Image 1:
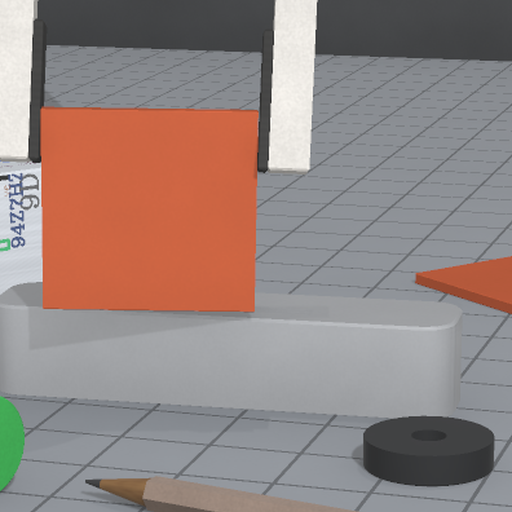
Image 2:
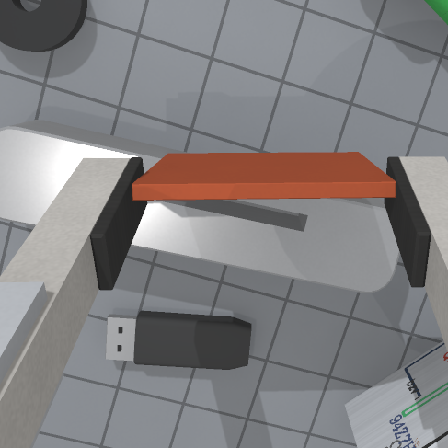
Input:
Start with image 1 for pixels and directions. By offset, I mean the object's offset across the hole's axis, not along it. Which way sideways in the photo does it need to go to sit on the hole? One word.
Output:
right
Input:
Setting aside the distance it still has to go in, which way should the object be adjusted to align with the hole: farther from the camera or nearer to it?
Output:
Farther
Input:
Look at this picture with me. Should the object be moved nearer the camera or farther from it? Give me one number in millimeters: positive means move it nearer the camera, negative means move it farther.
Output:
-12.4 mm
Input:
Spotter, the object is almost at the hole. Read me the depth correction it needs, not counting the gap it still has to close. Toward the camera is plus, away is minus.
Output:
-12.4 mm
